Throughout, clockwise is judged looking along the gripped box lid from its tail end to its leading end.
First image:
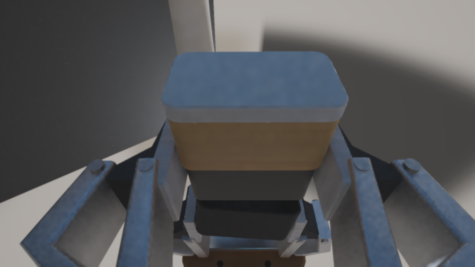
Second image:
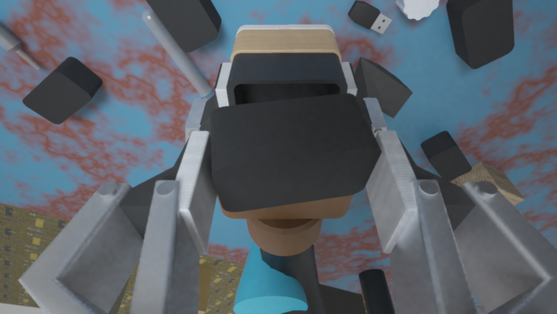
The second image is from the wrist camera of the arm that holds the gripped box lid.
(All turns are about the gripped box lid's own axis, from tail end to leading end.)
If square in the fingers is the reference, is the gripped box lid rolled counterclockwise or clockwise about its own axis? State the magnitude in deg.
clockwise, 1°
